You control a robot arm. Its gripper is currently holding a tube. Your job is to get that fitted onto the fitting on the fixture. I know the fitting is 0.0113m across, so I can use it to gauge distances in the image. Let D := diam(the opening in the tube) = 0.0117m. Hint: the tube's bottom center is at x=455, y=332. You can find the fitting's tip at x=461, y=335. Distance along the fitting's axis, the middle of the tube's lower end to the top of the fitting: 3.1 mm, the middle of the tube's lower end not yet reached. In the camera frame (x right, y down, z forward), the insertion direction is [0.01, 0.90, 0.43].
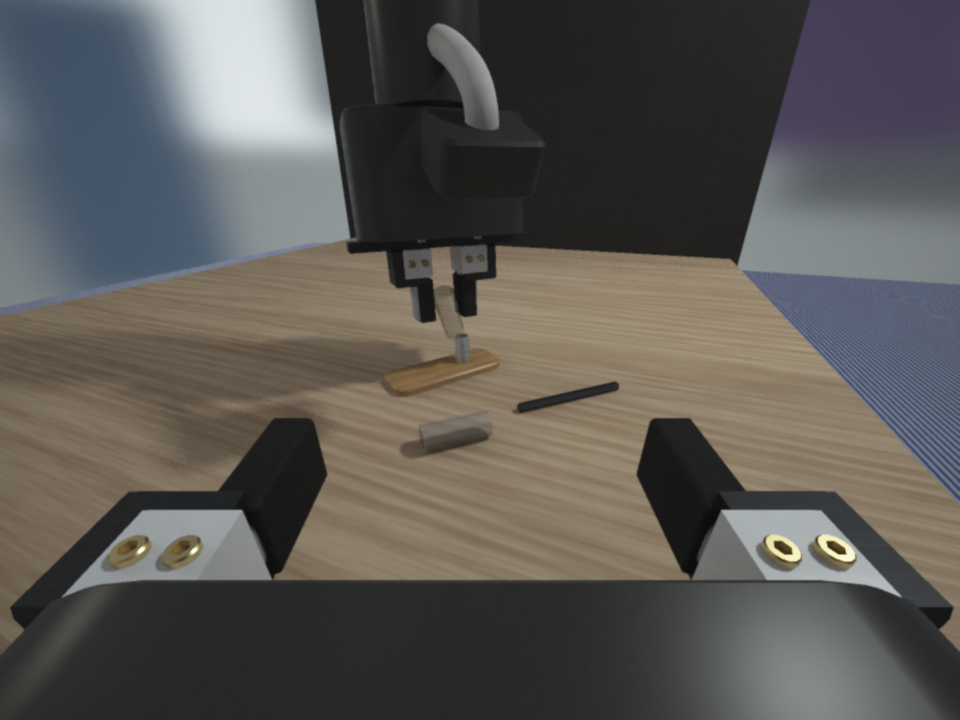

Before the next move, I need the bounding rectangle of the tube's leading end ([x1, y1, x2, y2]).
[445, 325, 465, 339]

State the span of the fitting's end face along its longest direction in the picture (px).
12 px

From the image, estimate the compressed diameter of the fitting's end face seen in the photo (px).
5 px

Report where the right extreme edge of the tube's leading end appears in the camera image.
x=465, y=330

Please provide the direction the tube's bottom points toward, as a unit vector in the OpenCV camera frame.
[0.18, 0.65, 0.74]

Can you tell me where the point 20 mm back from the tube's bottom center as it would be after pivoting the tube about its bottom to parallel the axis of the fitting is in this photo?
x=454, y=305

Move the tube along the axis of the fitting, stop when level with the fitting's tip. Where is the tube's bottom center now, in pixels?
x=455, y=336

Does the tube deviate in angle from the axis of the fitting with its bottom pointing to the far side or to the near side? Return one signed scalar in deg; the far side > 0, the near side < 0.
22.7

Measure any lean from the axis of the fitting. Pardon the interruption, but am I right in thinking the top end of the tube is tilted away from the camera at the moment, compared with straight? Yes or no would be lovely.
No

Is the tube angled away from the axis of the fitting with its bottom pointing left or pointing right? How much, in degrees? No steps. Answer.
Right, 11.5 degrees

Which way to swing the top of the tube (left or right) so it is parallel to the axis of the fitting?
Right

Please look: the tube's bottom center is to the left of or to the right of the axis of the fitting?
Left

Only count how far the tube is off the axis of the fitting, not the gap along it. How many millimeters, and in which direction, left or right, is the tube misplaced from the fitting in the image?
4.6 mm, left

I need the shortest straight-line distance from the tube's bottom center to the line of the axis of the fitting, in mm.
4.9 mm

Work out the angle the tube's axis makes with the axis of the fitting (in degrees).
25.3 degrees
